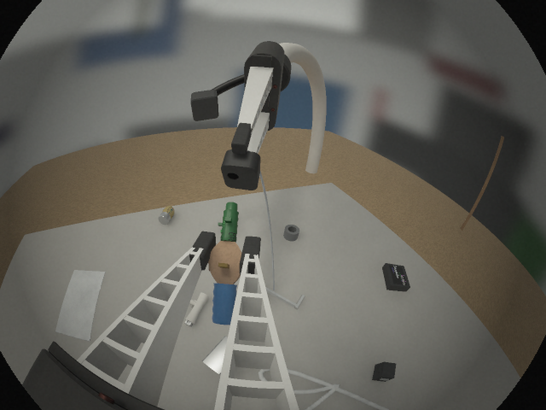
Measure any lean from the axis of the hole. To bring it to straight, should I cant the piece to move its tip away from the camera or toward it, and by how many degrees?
Tip toward the camera, 2°

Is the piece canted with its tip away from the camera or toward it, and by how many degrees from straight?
Tip away from the camera, 2°

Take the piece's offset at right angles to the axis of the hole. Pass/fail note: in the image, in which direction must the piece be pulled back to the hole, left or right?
Left

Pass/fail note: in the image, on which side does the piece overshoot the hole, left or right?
Right

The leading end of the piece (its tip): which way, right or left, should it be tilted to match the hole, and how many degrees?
Right, 6°

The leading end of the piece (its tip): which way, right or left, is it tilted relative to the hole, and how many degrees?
Left, 6°
